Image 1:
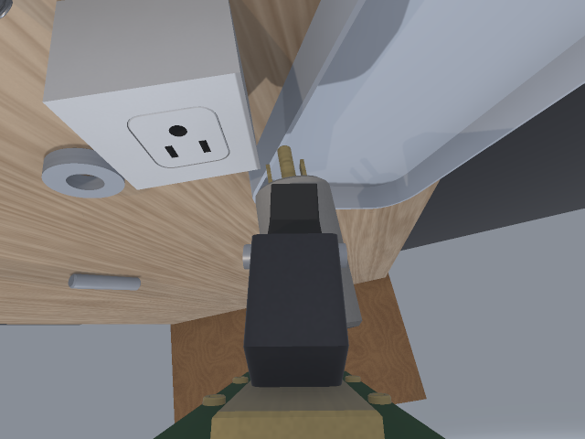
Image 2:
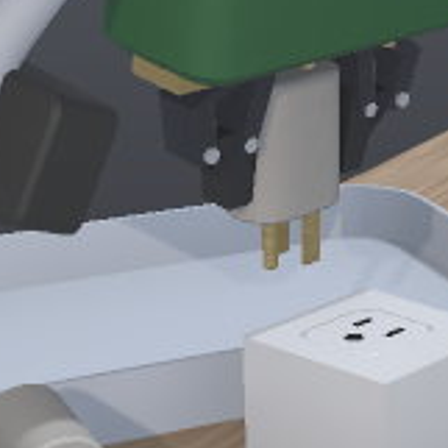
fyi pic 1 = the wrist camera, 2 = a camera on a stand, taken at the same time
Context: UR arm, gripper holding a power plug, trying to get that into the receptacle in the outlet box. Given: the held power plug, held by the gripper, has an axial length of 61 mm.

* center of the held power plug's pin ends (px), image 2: [284, 262]
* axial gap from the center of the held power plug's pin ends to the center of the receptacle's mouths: 13 mm
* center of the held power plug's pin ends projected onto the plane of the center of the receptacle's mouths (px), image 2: [285, 303]
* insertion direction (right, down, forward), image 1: [-0.19, -0.92, 0.36]
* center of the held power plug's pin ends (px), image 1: [284, 158]
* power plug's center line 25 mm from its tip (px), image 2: [282, 184]

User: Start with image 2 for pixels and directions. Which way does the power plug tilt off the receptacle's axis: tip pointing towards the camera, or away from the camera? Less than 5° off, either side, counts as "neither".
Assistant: neither

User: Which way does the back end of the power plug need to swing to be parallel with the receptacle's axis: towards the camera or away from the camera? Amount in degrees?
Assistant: 1° away
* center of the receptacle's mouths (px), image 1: [183, 141]
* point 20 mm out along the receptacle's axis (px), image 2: [366, 268]
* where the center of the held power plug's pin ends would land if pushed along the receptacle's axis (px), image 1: [278, 128]
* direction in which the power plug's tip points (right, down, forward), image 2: [-0.01, 0.93, 0.37]
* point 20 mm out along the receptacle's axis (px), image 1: [187, 188]
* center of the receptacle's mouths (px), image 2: [367, 331]

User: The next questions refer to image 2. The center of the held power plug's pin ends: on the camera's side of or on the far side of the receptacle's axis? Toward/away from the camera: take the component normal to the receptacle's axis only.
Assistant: far side

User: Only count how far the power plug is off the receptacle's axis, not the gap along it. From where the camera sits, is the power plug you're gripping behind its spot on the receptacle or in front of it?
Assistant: Behind
